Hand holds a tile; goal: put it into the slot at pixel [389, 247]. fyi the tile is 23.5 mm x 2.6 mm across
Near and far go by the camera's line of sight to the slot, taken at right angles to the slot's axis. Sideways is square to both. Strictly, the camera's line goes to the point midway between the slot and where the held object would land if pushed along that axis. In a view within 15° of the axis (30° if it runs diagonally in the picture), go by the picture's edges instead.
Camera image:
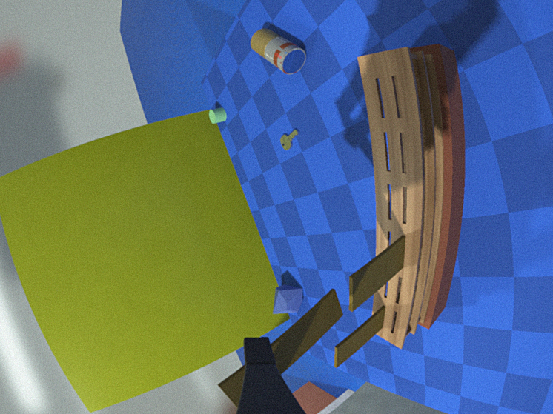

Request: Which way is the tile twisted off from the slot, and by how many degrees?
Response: Counterclockwise, 11°
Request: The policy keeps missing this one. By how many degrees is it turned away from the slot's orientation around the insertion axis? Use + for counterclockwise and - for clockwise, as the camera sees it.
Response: 11°
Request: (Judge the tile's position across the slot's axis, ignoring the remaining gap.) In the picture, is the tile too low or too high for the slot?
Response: It's too low in the picture.
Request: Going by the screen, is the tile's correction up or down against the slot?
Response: The correction is up on the screen.
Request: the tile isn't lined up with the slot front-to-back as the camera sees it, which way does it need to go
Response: forward, toward the camera
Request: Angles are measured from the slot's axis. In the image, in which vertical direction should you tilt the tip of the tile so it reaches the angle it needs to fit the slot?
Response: Down
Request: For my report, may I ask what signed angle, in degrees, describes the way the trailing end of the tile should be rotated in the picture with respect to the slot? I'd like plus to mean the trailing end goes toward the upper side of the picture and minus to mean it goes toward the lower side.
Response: +9°
